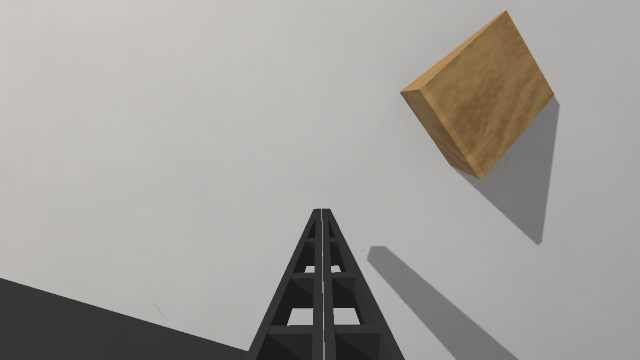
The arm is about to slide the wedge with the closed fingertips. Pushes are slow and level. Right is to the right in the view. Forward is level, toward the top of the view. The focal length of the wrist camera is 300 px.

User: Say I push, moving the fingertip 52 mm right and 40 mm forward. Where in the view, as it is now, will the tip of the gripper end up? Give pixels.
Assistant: [468, 111]

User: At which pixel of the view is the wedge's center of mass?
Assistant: [471, 103]

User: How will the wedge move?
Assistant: It slides along with almost no turn.
